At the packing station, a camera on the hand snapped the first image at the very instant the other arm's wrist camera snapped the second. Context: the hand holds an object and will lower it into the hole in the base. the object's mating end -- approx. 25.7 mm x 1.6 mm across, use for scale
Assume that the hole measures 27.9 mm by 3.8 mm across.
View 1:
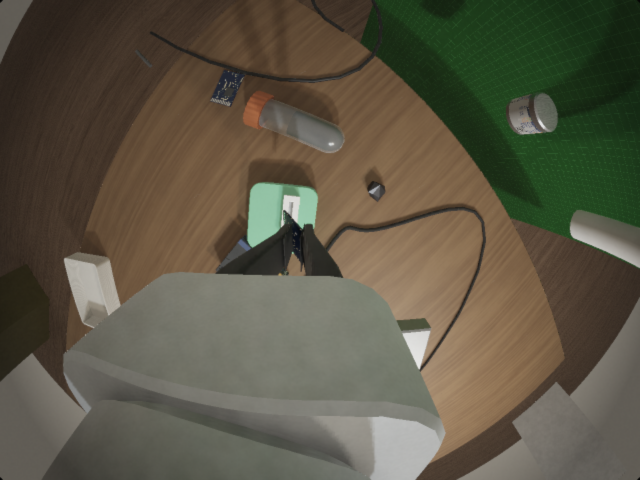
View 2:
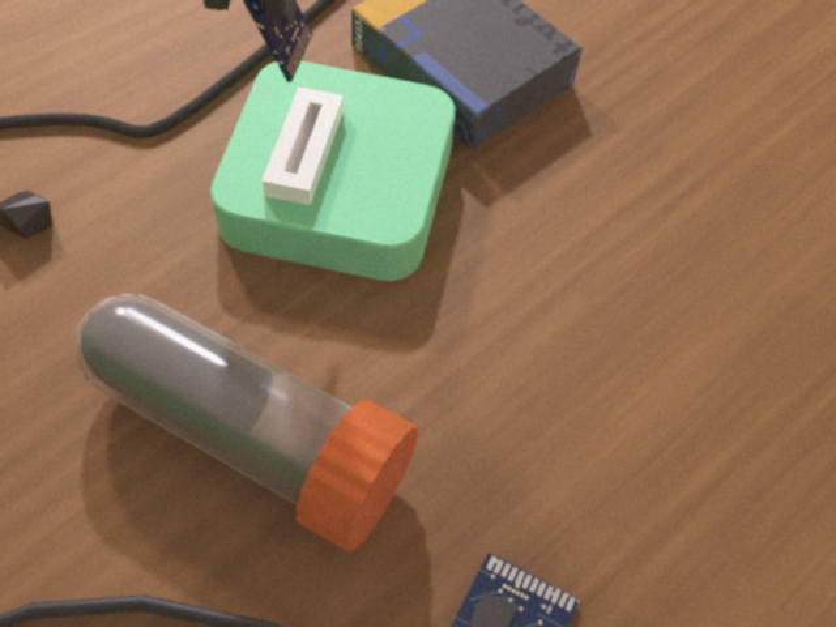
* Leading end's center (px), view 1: (284, 224)
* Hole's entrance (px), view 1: (289, 216)
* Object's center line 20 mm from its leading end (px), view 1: (293, 236)
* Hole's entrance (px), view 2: (303, 136)
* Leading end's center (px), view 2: (300, 58)
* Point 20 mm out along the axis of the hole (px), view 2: (300, 89)
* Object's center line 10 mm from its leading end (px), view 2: (284, 26)
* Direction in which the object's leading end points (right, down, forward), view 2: [0.38, 0.71, 0.59]
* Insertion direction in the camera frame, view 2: [-0.04, 0.53, 0.85]
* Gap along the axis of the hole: 31 mm
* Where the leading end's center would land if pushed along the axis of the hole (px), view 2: (306, 135)
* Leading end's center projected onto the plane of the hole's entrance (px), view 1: (288, 217)
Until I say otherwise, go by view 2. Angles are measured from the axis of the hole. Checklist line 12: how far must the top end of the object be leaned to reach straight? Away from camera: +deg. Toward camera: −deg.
-21°
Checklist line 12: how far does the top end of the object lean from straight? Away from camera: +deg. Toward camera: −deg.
21°
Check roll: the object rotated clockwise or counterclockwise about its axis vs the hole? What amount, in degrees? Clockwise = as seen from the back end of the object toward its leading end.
Counterclockwise, 7°
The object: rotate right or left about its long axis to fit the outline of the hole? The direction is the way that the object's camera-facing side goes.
Left
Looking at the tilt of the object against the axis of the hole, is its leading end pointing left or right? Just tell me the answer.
Right
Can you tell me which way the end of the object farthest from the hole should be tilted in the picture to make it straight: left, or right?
Right
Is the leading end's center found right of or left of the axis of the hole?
Right
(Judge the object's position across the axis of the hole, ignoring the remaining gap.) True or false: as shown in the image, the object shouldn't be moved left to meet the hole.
False
